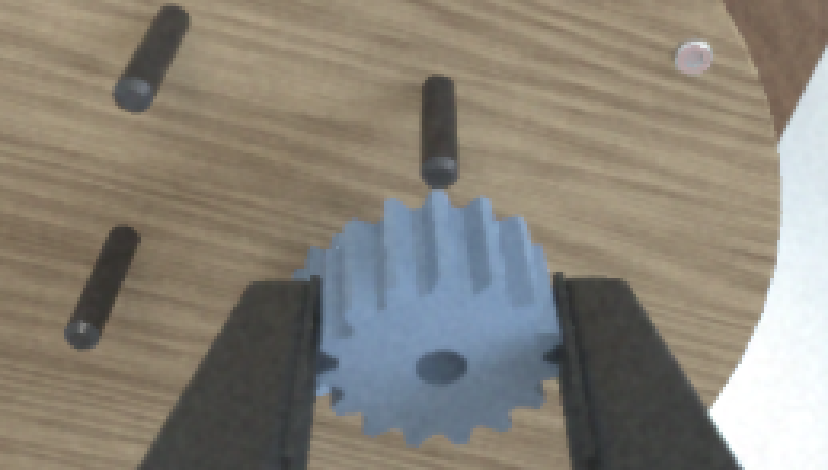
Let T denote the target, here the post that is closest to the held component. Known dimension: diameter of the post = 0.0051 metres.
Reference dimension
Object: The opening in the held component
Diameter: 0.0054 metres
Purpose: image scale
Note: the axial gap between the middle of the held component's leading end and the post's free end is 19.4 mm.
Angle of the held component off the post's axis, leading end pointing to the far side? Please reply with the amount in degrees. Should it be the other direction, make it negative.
-7.0

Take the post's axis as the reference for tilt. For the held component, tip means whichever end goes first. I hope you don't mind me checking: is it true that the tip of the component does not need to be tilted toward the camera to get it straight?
Yes

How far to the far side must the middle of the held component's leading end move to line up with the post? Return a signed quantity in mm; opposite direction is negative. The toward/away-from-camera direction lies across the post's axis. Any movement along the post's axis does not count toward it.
0.0

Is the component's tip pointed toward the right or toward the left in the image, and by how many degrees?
Toward the left, 3.5°

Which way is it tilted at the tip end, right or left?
left
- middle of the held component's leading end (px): [433, 276]
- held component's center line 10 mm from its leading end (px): [439, 350]
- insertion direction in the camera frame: [0.00, -0.39, 0.92]
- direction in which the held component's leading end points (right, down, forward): [-0.06, -0.49, 0.87]
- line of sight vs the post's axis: 34.4 degrees
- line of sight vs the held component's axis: 46.6 degrees
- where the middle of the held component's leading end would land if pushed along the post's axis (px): [432, 177]
